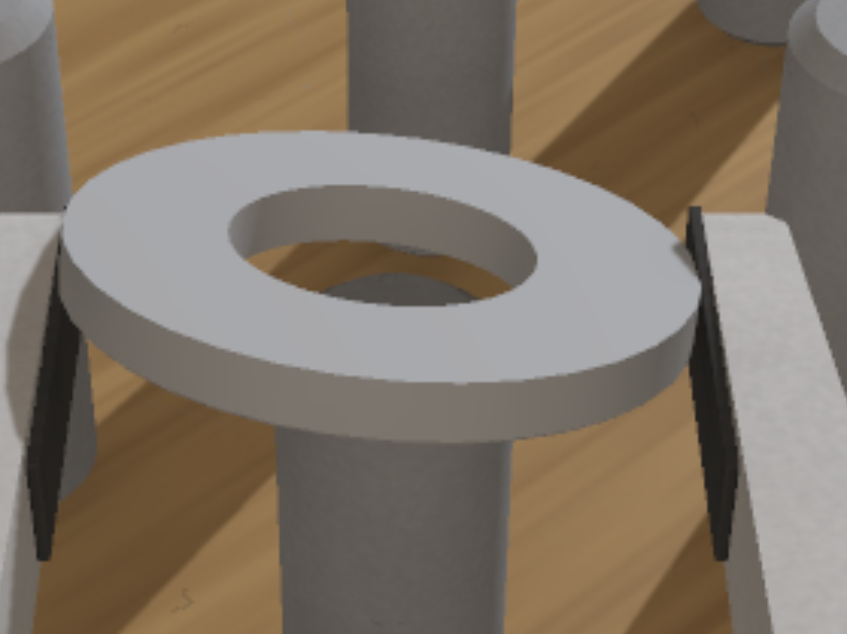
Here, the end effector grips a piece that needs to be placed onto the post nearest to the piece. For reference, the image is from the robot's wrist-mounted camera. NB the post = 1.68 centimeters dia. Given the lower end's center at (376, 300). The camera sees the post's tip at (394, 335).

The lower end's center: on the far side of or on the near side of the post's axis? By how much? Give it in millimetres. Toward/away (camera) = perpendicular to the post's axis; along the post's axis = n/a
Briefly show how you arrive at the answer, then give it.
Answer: Lower end at (376, 300), post at (394, 335)
Gap along the axis ≈ 8.1 mm
Pushed straight on, it lands at (376, 389)
Its miss has a component of 53.6 px to the near side
Scale that way ≈ 10.4 px/mm
Offset = 53.6 / 10.4 = 5.2 mm
Final answer: near side, 5.2 mm
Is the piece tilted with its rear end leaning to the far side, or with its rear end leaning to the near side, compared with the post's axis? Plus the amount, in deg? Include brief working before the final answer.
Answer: If it were straight, the piece would be seen about 47° from end-on
It's seen about 67° from end-on
Its rear end leans 67 - 47 = 20° to the far side, so its lower end points to the near side
Final answer: far side, 20°
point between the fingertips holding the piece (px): (382, 252)
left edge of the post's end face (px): (301, 335)
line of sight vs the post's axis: 46°
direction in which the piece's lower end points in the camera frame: [-0.10, 0.94, 0.33]
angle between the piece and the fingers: 109°
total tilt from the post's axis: 20°
